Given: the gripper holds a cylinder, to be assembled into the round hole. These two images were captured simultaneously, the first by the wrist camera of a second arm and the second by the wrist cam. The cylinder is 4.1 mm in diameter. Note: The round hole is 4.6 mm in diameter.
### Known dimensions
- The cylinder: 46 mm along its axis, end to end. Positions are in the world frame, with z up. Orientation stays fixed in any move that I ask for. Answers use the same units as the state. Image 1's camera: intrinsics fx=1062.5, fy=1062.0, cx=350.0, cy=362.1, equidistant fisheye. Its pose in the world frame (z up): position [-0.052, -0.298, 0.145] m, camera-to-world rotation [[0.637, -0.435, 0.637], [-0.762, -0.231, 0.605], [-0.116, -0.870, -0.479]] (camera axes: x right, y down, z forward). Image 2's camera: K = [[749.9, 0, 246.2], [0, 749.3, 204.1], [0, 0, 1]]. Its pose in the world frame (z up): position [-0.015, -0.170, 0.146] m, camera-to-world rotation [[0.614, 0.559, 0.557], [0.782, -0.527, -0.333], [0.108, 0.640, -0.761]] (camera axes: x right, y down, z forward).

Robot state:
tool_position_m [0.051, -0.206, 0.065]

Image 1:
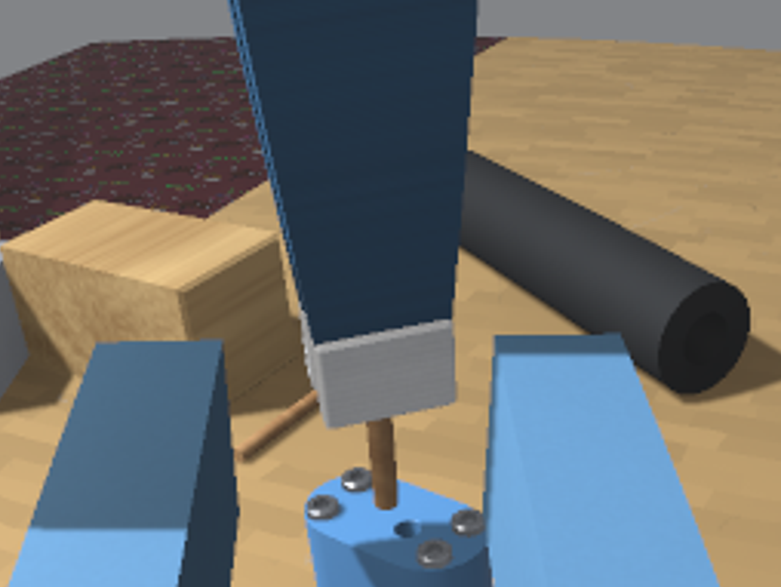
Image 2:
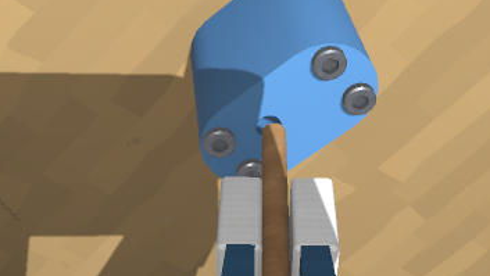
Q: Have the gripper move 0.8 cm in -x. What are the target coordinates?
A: [0.043, -0.206, 0.065]

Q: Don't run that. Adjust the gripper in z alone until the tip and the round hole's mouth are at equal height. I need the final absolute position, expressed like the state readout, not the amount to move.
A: [0.051, -0.206, 0.059]
